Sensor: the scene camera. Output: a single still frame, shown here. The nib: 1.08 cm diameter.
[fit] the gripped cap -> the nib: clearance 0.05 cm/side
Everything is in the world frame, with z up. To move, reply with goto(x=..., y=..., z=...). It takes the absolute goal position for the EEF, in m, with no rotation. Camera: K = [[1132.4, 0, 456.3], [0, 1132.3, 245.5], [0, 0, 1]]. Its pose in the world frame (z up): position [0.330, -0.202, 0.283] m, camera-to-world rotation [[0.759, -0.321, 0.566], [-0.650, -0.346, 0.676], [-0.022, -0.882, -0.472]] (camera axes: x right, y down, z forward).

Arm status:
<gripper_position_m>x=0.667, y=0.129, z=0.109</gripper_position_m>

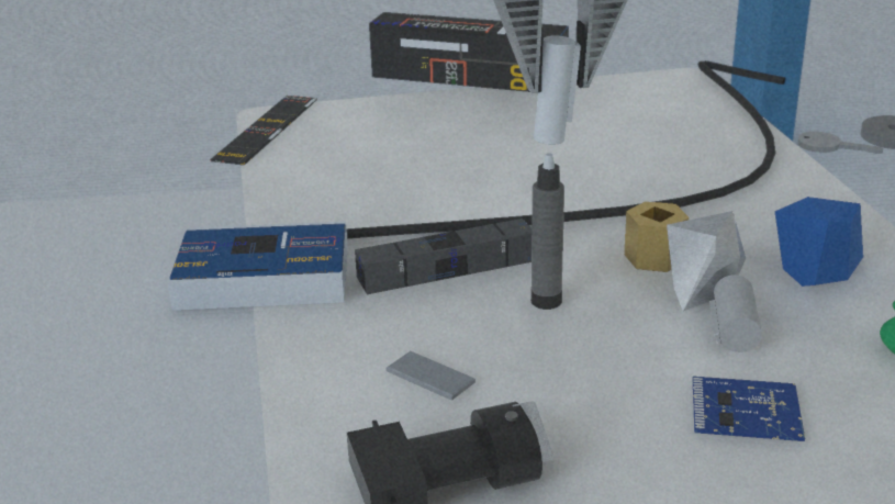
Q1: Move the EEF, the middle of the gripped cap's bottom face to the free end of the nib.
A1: goto(x=0.667, y=0.129, z=0.101)
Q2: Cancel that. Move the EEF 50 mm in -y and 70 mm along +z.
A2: goto(x=0.667, y=0.079, z=0.179)
